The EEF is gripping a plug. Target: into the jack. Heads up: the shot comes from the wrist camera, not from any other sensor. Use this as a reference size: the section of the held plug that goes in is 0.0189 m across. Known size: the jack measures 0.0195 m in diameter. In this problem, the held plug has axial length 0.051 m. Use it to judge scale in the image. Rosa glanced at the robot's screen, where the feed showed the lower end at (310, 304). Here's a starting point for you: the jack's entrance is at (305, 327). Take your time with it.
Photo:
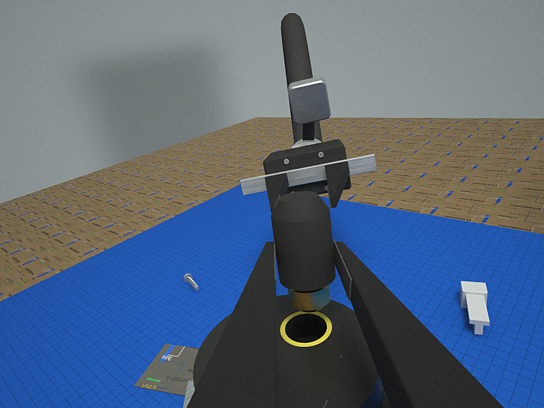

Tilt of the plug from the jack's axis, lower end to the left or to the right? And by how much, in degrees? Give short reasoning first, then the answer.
Lower end at (310, 304)
50 mm back along its center line: (298, 199)
If it were straight, that would be at (297, 204)
The difference has a component of 2.2 px to the right
At about 2.44 px/mm, that's 2.2 / 2.44 = 0.9 mm
Its rear end leans asin(0.9 / 50) = 1° that way, so its lower end points to the left
=> Left, 1°
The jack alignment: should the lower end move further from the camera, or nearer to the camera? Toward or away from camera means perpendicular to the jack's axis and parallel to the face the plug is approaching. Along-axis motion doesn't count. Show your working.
Lower end at (310, 304), jack at (305, 327)
Gap along the axis ≈ 11.5 mm
Pushed straight in, it lands at (313, 324)
Its miss has a component of 2.4 px further from the camera
Scale that way ≈ 1.49 px/mm
Offset = 2.4 / 1.49 = 1.6 mm
=> Nearer
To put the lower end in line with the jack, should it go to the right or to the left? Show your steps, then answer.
Lower end at (310, 304), jack at (305, 327)
Gap along the axis ≈ 11.5 mm
Pushed straight in, it lands at (313, 324)
Its miss has a component of 7.6 px to the right
Scale that way ≈ 2.15 px/mm
Offset = 7.6 / 2.15 = 3.5 mm
=> Left
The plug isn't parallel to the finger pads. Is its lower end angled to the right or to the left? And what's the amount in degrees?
Right, 7°
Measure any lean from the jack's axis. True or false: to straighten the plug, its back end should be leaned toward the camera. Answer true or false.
true
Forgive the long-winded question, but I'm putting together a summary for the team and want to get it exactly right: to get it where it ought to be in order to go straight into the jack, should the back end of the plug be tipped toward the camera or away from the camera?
Toward
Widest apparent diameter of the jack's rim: 42 px
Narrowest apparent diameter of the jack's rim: 29 px
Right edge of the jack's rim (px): (326, 325)
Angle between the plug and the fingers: 90°
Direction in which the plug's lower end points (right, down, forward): [0.13, 0.95, 0.27]
